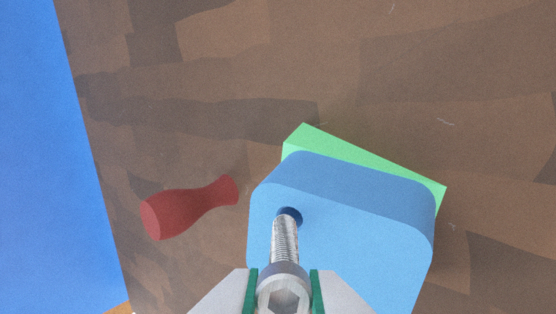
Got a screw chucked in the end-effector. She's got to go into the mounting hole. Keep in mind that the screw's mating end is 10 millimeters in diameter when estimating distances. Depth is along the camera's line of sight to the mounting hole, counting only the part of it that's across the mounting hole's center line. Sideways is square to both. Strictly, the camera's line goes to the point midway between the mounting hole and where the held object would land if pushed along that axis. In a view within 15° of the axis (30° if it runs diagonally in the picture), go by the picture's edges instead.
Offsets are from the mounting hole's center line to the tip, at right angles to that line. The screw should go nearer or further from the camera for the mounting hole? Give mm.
Nearer, 1.8 mm.
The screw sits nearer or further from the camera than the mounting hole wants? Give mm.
Further, 1.8 mm.
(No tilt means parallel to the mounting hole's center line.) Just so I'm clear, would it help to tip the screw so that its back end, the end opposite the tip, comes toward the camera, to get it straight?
No
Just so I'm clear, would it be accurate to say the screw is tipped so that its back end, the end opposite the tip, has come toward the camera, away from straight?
Yes
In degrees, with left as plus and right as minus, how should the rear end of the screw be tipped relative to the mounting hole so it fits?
+11.9°
